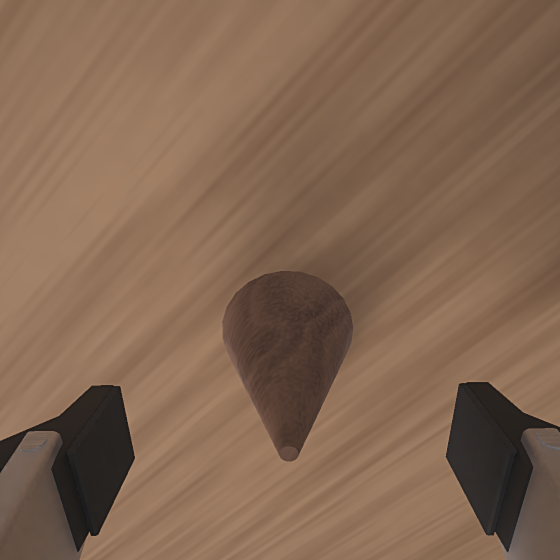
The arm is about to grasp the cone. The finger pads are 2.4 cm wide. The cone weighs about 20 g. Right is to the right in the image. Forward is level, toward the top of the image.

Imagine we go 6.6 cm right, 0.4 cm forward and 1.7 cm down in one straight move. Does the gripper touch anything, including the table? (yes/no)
yes
